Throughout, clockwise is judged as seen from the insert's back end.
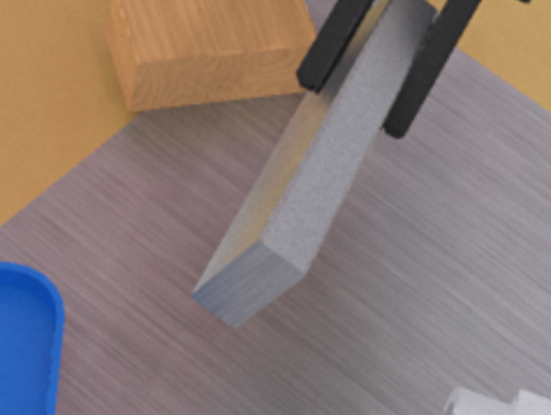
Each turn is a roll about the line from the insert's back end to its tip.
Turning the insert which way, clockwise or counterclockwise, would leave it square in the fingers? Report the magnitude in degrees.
18.7° clockwise
